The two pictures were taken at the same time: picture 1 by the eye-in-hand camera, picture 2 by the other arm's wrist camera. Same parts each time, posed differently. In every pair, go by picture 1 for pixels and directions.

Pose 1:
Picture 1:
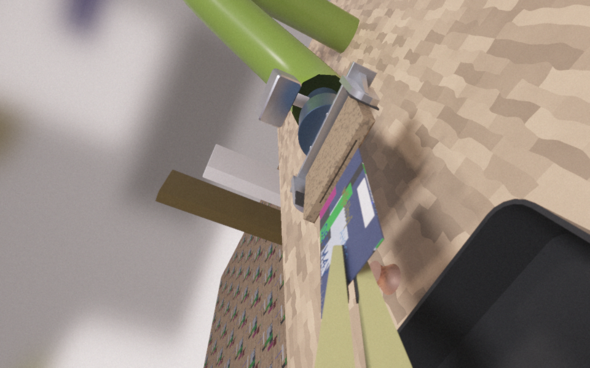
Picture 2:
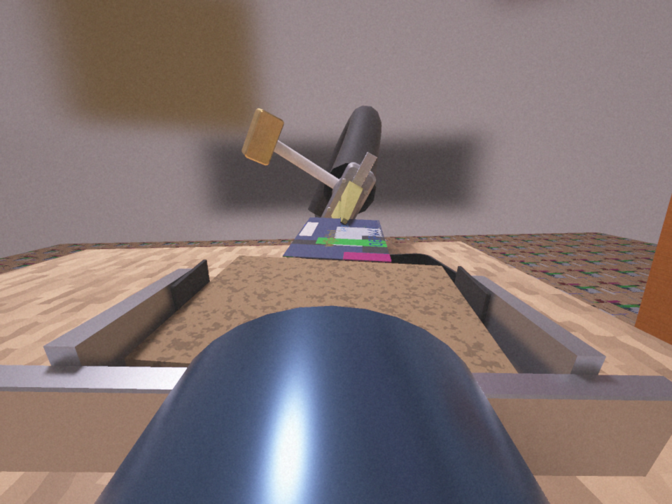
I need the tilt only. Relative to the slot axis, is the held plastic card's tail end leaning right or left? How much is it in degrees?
0°
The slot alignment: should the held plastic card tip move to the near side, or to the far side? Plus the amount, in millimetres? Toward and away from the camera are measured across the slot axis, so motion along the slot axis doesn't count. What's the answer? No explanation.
0.1 mm to the far side
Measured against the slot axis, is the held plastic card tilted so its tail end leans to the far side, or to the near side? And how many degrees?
0°
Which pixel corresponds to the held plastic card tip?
(338, 182)

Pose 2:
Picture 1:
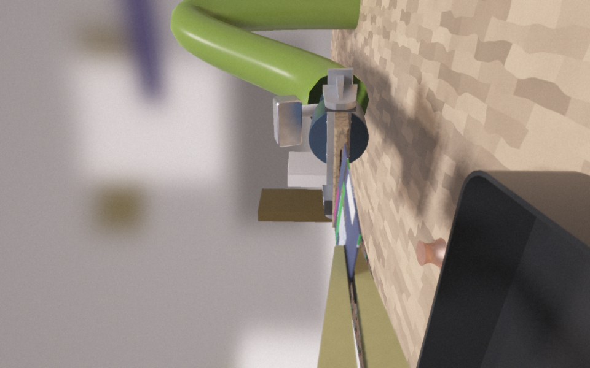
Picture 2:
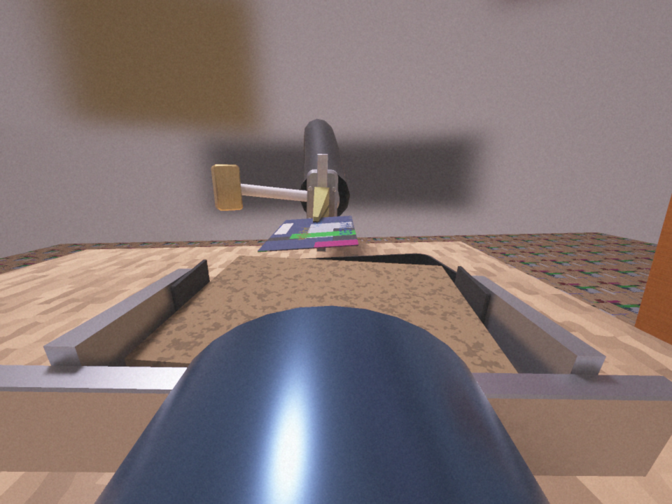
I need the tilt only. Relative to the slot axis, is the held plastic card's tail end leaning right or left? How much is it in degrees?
3° right
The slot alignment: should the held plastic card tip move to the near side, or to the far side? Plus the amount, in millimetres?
16.2 mm to the far side
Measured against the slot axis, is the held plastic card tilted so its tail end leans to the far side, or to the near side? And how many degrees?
4° to the near side
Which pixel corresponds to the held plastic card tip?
(339, 181)

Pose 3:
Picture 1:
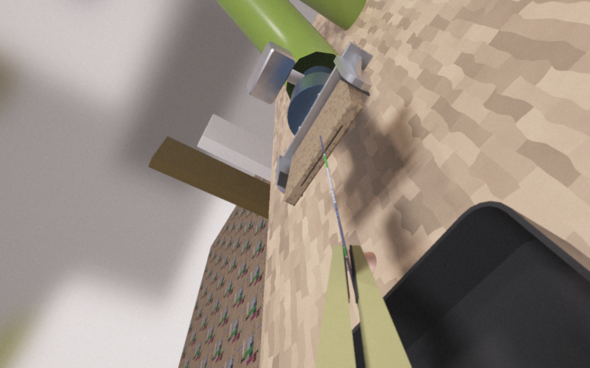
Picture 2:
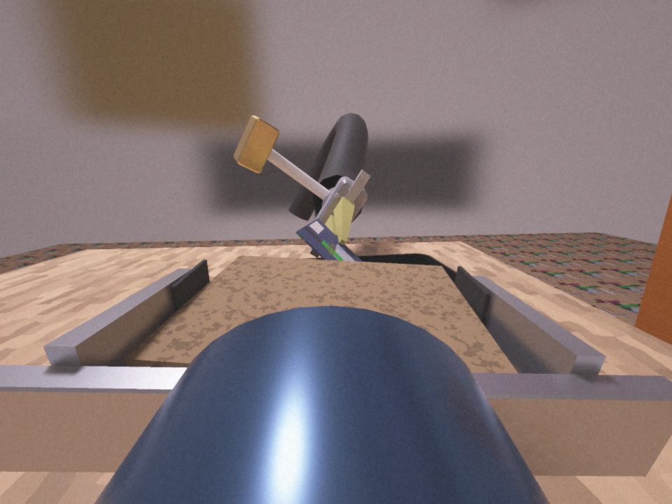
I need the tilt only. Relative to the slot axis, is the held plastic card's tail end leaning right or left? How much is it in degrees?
8° right
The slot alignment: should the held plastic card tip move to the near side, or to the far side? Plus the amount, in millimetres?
2.2 mm to the near side
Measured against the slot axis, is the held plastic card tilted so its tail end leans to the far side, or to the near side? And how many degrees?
4° to the far side
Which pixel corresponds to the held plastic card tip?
(328, 170)
